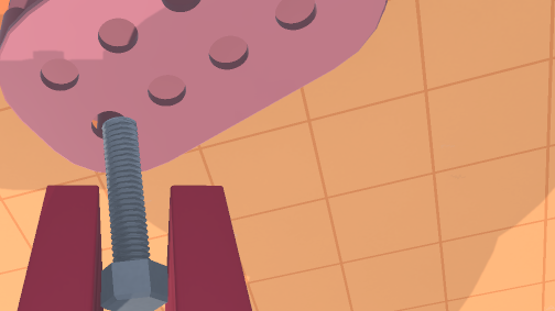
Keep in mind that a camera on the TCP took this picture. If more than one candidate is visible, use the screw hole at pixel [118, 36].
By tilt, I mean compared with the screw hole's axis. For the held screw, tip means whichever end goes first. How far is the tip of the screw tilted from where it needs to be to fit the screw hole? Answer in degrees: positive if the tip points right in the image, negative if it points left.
-5°
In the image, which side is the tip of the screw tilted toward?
Left
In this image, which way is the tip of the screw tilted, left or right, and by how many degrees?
Left, 5 degrees
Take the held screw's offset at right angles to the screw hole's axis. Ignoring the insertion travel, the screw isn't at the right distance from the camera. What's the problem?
It's too far from the camera.
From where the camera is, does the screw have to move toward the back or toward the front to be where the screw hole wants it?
front
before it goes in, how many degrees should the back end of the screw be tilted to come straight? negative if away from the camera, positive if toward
+23°
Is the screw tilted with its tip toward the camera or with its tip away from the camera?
It's tilted 23° with its tip toward the camera.
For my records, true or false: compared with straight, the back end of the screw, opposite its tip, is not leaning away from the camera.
False
